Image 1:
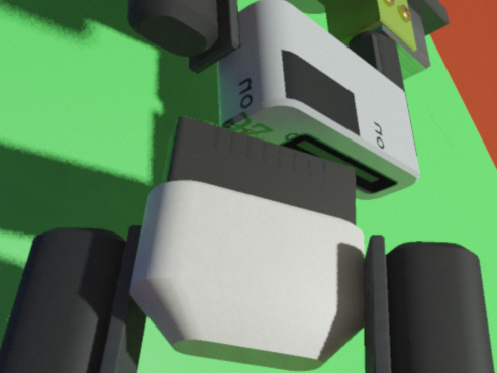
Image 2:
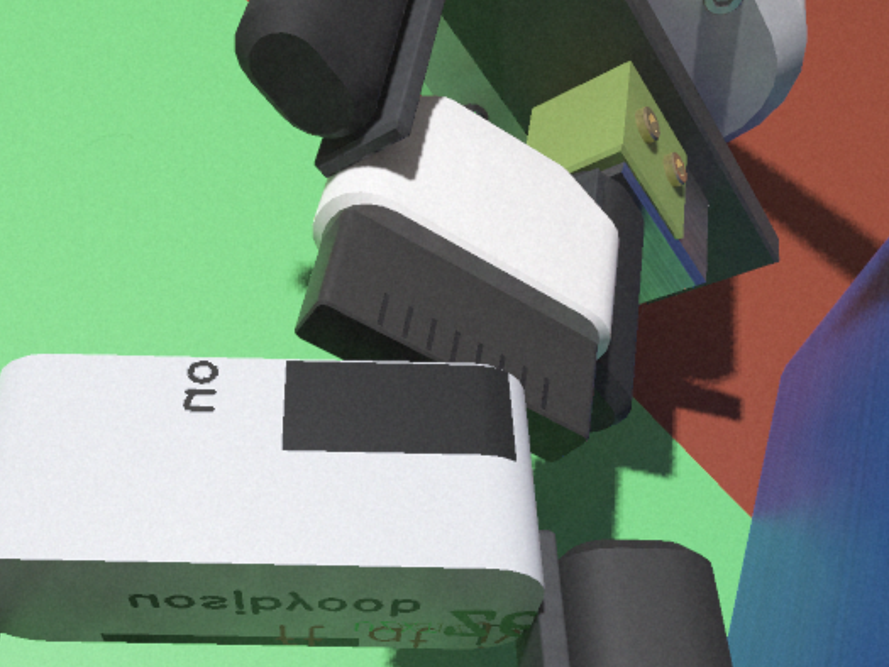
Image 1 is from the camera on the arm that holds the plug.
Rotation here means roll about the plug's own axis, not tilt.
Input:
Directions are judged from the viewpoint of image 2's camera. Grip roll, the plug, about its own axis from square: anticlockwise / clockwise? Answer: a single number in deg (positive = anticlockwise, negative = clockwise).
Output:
23
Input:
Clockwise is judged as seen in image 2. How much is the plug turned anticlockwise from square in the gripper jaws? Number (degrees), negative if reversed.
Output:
23
